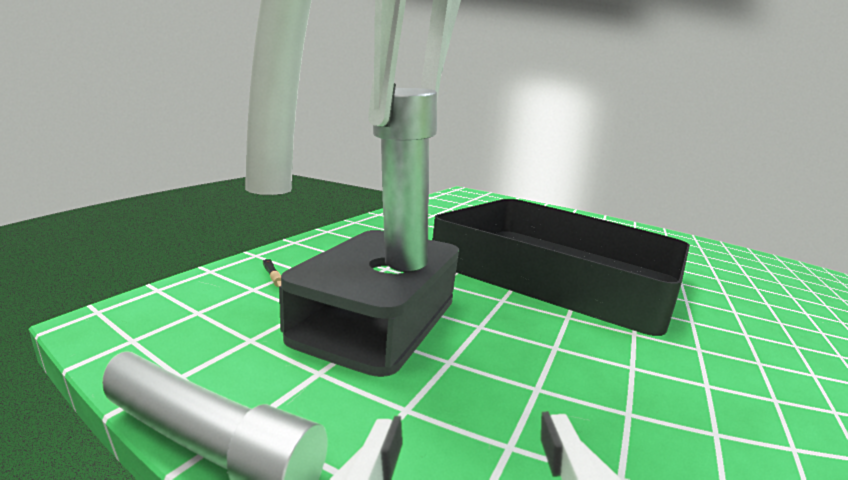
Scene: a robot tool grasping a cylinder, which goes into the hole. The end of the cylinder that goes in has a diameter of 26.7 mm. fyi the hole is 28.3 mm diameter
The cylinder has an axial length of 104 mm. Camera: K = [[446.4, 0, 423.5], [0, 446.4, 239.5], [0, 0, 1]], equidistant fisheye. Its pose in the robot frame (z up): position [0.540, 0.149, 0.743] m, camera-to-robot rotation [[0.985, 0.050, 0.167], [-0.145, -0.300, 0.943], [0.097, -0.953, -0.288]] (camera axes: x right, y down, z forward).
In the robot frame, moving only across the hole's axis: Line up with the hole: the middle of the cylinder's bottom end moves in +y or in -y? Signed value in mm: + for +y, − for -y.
6
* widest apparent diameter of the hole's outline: 45 px
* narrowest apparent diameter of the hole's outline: 16 px
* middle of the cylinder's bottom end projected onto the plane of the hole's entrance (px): (406, 269)
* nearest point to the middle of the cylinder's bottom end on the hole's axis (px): (391, 259)
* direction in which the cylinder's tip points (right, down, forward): [0.00, 0.90, 0.43]

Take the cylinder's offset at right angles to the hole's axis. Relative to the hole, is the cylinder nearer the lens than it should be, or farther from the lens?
Nearer

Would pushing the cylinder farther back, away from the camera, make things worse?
No
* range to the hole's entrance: 28.2 cm
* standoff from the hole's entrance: 4 mm
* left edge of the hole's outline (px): (368, 263)

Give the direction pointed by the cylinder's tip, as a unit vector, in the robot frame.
[0.11, 0.14, -0.98]

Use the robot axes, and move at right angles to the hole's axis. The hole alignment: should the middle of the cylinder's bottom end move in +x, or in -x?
-x

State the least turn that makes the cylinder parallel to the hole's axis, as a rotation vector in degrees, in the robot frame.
[-8, 7, 0]

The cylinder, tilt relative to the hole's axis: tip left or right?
right

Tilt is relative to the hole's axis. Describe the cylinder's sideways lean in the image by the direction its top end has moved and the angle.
Left, 6°

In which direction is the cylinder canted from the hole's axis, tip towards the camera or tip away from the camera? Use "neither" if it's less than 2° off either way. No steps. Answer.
away

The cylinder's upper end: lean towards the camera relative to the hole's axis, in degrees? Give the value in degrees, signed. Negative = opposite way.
9
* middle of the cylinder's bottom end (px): (406, 263)

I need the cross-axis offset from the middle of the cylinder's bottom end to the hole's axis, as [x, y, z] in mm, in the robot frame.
[-8.9, 6.2, 0.0]
